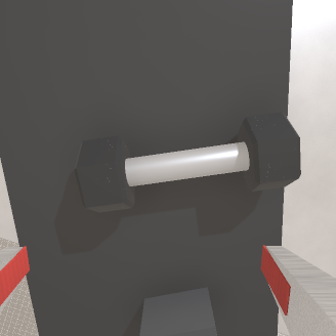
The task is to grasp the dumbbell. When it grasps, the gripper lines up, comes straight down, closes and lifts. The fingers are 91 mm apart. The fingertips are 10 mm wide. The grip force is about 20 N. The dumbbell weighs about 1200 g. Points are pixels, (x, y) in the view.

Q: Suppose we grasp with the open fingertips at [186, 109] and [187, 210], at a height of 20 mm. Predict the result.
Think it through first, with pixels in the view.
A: Way in: clear.
The fingers overlap it by 20 mm from their tips.
Width at the pads: 25 mm
Once gripped, the pads press on it about 5° from head-on.
Weight: about 1200 g
Center of mass: [186, 164], 1 mm horizontally from the middle of where it's gripped
The pads can hold that.
Answer: It's held firmly, and lifts cleanly.
